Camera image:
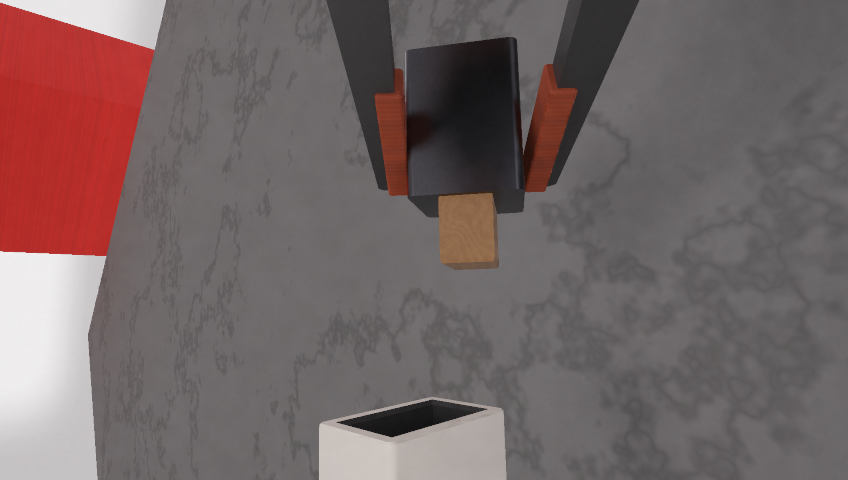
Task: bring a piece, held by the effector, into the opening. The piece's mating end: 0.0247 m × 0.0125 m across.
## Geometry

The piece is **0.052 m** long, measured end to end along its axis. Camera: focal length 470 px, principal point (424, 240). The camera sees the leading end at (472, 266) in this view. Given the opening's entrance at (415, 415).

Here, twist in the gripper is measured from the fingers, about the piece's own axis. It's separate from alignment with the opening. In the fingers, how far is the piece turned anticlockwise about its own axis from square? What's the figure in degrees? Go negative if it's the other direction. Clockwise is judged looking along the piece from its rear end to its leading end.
-10
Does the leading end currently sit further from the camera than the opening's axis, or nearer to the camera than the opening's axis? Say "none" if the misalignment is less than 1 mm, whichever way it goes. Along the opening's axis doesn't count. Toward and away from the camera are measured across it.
further
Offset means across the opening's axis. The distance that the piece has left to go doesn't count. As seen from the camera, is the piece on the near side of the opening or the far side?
far
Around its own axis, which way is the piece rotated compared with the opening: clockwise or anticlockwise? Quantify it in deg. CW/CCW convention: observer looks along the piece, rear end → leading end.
anticlockwise, 33°
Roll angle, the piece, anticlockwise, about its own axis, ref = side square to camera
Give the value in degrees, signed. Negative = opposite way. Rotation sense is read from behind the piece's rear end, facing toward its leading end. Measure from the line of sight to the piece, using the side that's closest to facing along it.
-5
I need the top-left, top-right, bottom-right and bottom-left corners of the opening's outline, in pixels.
(342, 422), (432, 400), (482, 409), (392, 435)
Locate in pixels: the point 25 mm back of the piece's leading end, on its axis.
(468, 169)
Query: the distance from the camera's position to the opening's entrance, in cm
11.2 cm
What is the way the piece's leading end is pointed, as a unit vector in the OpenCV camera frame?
[0.02, 0.99, -0.13]
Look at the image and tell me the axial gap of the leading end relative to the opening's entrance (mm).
34 mm
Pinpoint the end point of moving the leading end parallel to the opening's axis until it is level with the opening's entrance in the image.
(477, 404)
